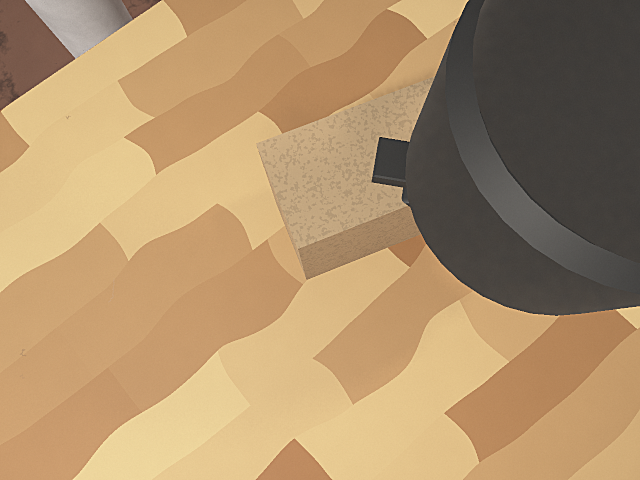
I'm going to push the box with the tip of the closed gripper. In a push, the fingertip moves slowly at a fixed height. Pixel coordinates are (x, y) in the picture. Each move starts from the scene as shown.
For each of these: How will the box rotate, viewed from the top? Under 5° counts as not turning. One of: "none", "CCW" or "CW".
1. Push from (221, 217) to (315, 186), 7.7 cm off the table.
none
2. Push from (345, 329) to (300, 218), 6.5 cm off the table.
CW
